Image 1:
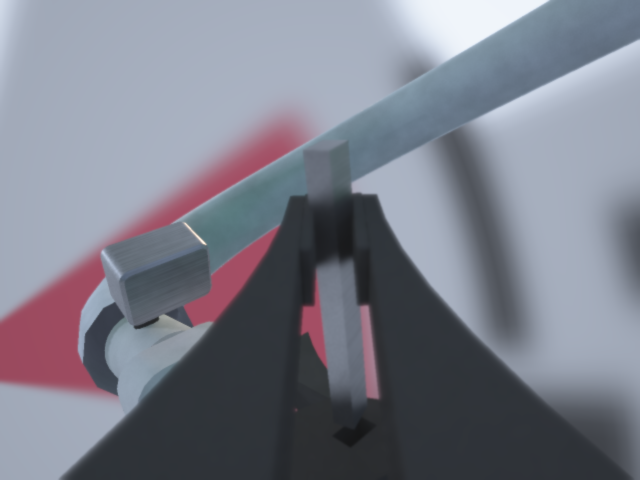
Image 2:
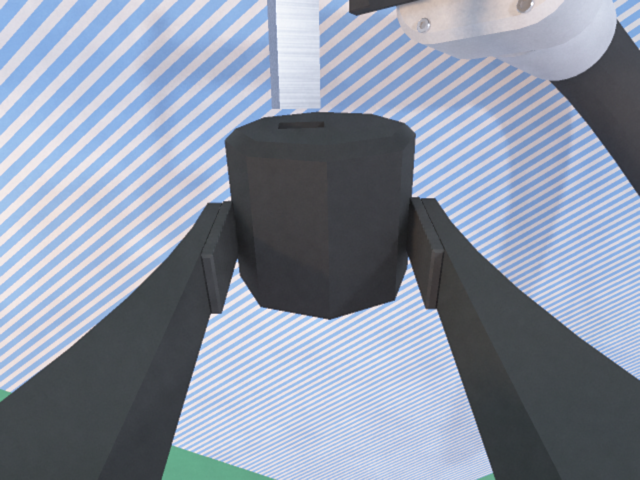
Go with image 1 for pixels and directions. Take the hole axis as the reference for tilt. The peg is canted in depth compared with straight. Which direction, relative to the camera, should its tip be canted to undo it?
Toward the camera
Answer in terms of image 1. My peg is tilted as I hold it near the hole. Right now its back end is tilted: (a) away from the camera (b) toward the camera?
b
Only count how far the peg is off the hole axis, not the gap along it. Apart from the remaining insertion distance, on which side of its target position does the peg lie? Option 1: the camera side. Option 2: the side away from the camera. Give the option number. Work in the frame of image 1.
2
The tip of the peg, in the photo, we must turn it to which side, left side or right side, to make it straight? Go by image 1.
right
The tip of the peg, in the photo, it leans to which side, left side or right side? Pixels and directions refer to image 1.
left
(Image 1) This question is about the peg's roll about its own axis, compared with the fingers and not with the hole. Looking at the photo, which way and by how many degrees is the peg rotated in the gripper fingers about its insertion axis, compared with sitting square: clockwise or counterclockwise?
clockwise, 27°
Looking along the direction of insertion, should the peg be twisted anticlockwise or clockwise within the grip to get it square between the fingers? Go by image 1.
anticlockwise
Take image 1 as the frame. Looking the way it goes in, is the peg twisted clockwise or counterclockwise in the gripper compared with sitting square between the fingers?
It's twisted clockwise in the gripper.
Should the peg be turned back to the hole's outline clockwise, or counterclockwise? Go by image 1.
clockwise
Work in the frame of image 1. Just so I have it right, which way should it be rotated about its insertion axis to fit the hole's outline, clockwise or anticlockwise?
Clockwise
